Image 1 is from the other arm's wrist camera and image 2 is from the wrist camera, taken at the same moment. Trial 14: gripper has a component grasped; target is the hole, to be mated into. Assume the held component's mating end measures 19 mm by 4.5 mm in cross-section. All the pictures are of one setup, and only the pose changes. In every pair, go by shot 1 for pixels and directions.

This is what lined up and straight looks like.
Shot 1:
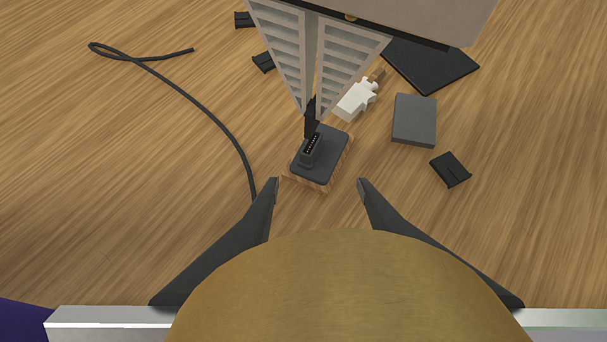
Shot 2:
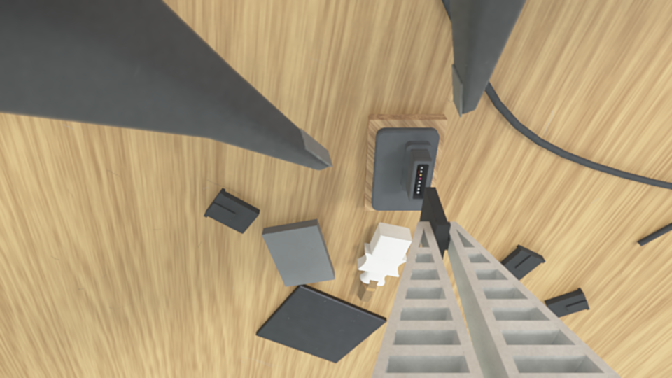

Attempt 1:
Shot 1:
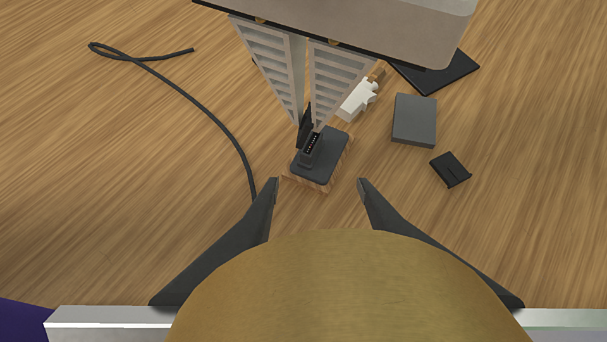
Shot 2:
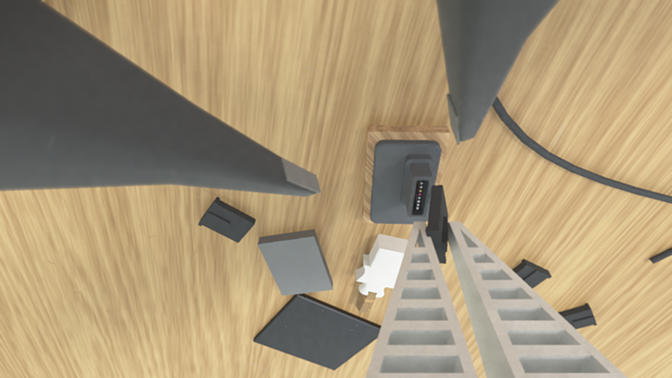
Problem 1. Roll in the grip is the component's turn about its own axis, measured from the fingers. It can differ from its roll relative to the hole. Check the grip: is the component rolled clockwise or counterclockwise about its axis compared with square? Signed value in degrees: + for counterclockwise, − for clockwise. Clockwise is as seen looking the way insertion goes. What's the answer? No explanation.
18

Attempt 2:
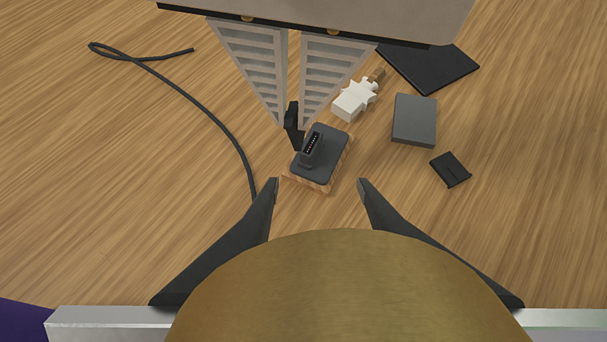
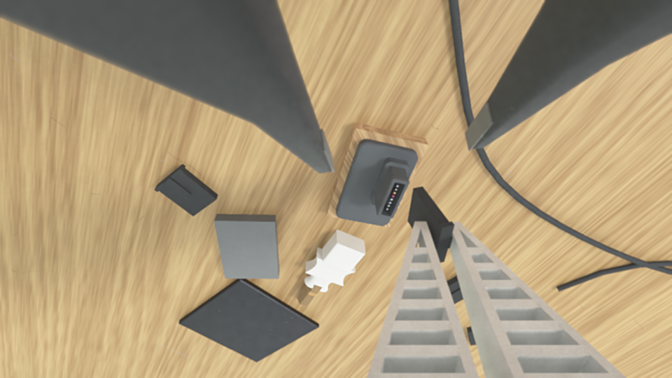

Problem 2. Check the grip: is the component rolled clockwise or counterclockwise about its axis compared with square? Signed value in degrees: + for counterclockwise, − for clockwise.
0

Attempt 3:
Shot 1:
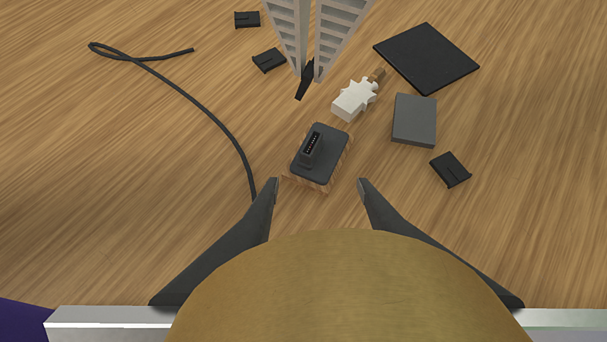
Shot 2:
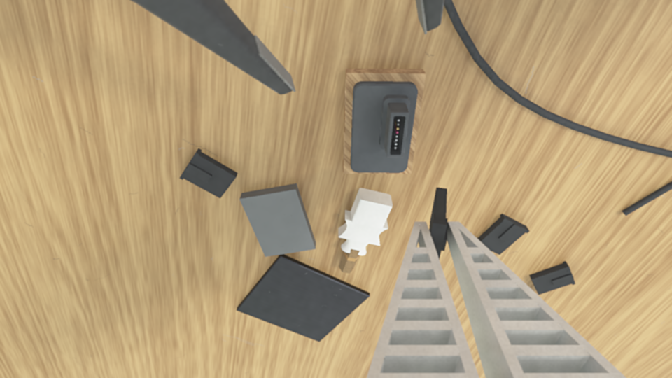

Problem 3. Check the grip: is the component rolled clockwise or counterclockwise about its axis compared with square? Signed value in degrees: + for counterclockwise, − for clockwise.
0

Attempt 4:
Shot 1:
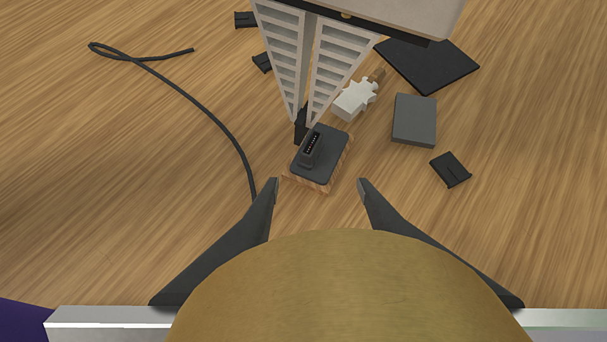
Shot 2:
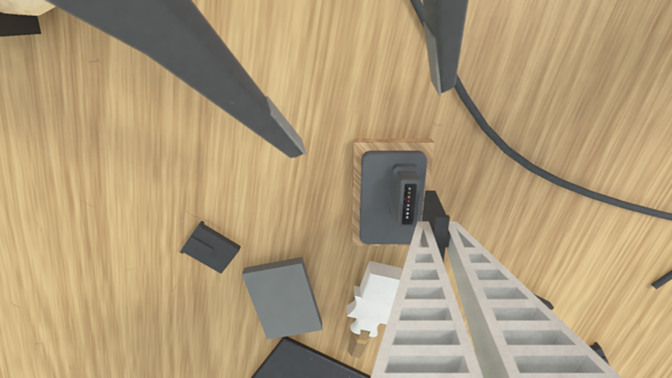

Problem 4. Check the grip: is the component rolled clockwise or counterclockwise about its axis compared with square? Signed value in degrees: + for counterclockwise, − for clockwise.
0
